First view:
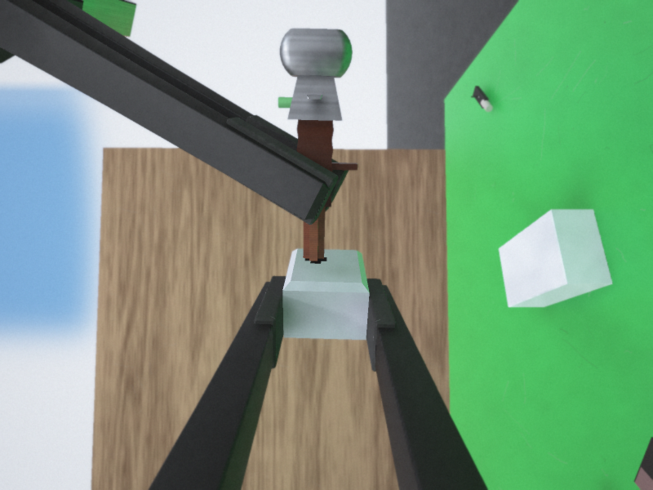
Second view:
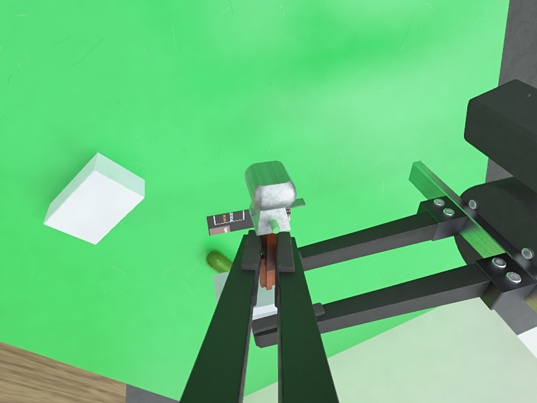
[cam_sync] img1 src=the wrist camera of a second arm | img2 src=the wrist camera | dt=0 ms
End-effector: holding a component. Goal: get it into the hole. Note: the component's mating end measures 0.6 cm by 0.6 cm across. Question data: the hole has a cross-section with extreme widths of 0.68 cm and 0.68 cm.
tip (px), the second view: (267, 284)
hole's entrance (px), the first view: (316, 259)
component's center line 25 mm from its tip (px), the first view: (314, 169)
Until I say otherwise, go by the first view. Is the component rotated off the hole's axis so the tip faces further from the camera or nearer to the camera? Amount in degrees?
1 degree nearer
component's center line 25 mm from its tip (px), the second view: (268, 244)
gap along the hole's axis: 6 mm
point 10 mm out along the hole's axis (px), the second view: (240, 282)
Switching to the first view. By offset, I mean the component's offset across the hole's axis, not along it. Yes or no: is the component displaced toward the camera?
Yes
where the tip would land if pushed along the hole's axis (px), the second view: (267, 292)
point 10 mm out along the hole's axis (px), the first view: (316, 229)
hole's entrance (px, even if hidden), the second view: (241, 296)
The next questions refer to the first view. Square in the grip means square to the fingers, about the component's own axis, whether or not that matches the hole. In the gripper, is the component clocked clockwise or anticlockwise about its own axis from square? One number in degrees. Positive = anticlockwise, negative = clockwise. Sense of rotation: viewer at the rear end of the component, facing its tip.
17
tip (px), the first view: (313, 256)
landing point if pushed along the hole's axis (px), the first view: (313, 274)
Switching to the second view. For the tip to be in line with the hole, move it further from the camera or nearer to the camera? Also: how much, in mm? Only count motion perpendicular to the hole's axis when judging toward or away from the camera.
2 mm nearer
